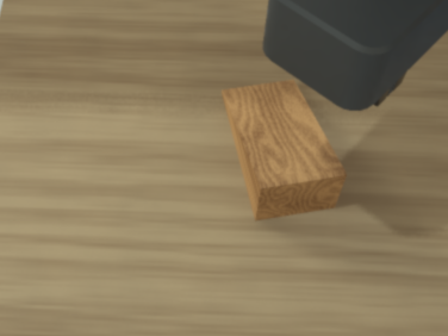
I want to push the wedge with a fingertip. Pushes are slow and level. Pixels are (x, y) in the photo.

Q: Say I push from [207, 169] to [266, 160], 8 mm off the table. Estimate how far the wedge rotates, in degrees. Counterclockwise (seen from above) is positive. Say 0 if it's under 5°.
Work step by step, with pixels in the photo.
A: In the photo, it goes mostly right.
The center of mass is at [282, 154].
The push's line passes through the center of mass.
Pushing right, through the center of mass, slides it with almost no turn.
Answer: 0
